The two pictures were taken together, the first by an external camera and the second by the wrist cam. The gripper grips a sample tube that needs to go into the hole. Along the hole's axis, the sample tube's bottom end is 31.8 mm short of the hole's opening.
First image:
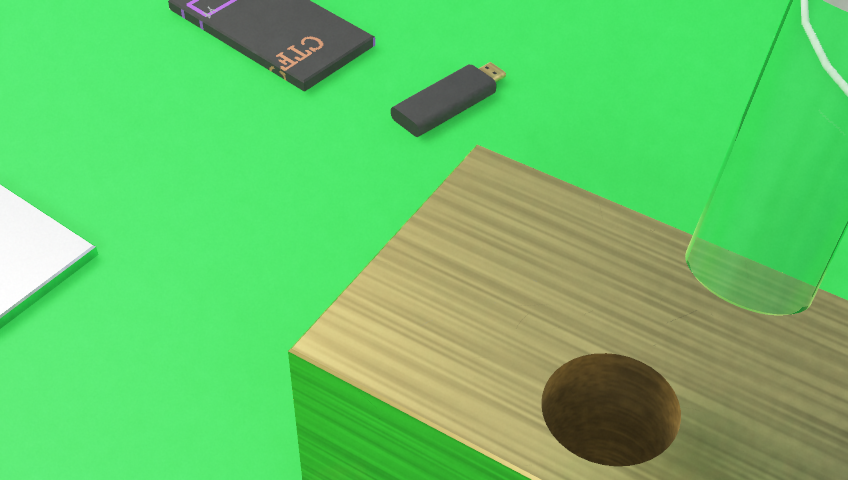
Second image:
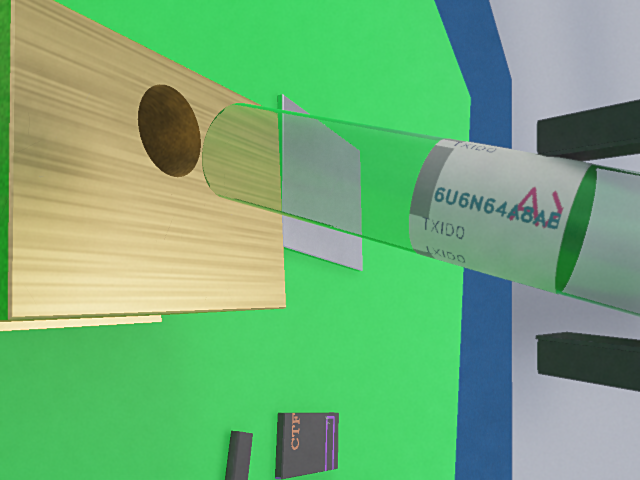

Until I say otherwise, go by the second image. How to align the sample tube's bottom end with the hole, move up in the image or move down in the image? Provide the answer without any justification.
up
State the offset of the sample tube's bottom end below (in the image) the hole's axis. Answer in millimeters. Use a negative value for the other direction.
8.3
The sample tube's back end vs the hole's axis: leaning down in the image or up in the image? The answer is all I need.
down
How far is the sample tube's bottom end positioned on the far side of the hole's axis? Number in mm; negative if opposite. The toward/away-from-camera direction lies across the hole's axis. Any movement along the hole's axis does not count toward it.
-19.1
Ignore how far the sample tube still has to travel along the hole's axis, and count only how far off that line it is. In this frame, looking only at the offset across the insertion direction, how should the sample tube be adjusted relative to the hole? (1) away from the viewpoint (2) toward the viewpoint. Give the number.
1
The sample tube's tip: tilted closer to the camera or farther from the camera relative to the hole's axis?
farther
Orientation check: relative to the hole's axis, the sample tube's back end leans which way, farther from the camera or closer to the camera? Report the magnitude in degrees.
closer, 10 deg
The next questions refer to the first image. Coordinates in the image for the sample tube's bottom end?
(746, 280)
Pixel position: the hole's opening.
(610, 407)
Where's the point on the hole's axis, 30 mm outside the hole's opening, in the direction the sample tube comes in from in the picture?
(631, 304)
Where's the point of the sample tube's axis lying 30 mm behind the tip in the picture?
(813, 129)
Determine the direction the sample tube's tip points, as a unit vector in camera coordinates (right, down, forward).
[-0.24, 0.84, 0.49]
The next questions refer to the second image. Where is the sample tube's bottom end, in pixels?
(233, 151)
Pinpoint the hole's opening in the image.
(171, 131)
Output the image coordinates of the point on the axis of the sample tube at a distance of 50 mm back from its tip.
(424, 195)
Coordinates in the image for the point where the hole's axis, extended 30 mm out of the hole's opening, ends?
(259, 110)
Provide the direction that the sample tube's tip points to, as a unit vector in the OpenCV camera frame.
[-0.82, -0.25, 0.51]
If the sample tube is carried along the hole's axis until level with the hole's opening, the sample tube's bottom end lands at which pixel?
(133, 170)
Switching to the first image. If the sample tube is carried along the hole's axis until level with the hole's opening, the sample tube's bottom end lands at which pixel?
(714, 390)
